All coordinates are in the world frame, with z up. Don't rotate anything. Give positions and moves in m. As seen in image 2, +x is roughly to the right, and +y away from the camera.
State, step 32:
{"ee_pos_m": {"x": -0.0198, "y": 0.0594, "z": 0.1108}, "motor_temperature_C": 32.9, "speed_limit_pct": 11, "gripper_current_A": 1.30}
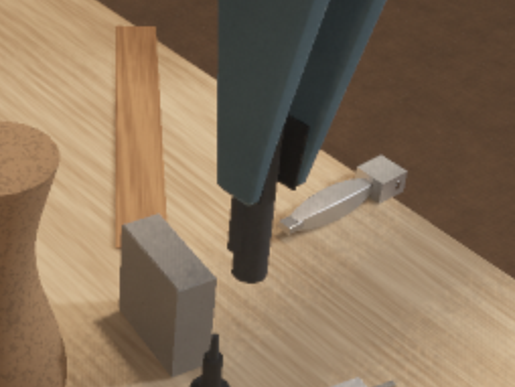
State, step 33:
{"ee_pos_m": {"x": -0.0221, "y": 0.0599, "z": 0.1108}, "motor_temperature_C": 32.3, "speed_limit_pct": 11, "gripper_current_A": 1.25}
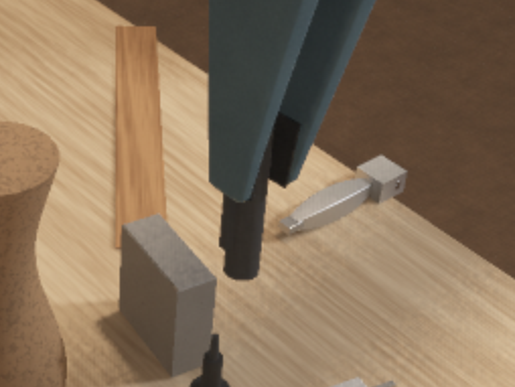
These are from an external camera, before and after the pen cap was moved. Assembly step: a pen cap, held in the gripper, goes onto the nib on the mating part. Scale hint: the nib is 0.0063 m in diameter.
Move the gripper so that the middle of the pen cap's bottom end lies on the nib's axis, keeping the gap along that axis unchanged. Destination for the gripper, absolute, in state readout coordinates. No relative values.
{"x": -0.0269, "y": 0.0531, "z": 0.1108}

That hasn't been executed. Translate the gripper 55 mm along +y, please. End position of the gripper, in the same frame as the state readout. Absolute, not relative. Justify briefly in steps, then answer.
Now at {"x": -0.0221, "y": 0.0599, "z": 0.1108}
Move by {"x": 0.0000, "y": 0.0550, "z": 0.0000}
x: -0.0221 + 0.0000 = -0.0221
y: 0.0599 + 0.0550 = 0.1149
z: 0.1108 + 0.0000 = 0.1108
Answer: {"x": -0.0221, "y": 0.1149, "z": 0.1108}
